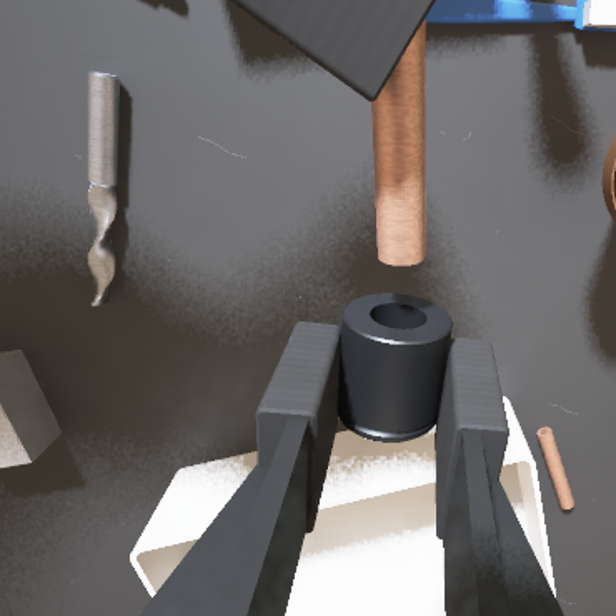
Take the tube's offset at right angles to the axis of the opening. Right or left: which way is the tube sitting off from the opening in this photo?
left

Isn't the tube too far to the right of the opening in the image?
No

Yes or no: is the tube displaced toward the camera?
No

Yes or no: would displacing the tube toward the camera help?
Yes

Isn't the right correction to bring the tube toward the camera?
Yes

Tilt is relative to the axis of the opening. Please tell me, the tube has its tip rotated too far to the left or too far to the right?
Too far to the right.

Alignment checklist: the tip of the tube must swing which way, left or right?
left
